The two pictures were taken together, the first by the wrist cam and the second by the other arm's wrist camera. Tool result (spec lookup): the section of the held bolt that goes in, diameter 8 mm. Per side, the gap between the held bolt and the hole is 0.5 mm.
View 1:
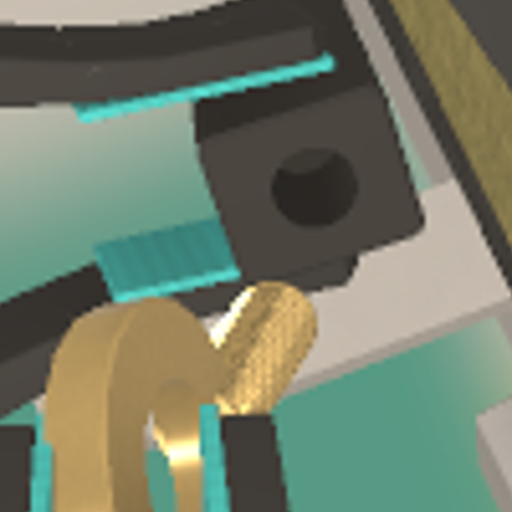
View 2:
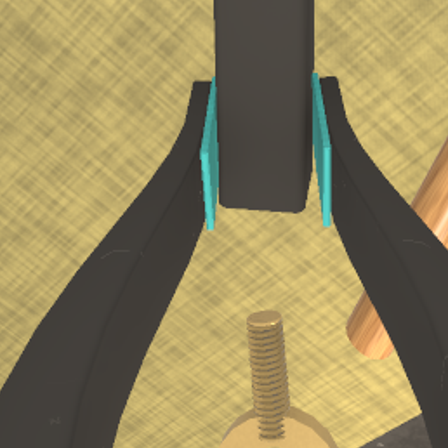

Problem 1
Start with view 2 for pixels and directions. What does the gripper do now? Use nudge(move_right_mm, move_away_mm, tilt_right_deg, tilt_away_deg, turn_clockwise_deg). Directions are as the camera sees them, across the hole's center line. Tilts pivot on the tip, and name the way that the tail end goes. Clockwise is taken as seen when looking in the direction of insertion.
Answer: nudge(1.3, 6.4, -5, 19, 0)
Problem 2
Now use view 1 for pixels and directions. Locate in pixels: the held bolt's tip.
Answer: (277, 320)
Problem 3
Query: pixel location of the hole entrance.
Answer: (314, 188)
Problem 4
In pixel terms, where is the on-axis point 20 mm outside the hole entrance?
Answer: (337, 264)
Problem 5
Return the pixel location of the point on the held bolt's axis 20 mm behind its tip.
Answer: (211, 413)
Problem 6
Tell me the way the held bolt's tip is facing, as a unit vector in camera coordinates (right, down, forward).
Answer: [0.30, -0.32, 0.90]
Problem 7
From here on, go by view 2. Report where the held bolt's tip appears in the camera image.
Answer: (264, 316)
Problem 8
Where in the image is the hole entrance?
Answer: (269, 186)
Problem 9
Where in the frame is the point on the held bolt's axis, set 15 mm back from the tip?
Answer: (270, 390)
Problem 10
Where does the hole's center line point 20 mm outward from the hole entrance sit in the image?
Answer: (269, 268)
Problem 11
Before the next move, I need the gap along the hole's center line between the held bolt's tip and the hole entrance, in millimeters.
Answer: 27.1
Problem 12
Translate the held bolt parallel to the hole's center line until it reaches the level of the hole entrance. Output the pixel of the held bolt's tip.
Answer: (263, 202)
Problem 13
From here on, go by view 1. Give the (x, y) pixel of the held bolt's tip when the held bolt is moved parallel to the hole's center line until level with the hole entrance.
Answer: (255, 209)
